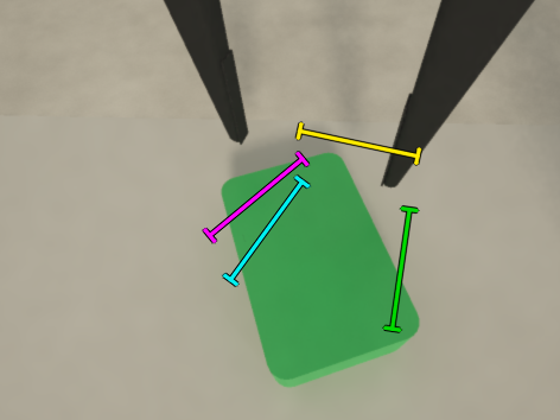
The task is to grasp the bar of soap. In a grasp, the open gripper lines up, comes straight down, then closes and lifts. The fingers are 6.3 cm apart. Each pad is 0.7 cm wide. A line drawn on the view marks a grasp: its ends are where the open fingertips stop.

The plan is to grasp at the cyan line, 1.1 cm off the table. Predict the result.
A finger hits the bar of soap on the way in.
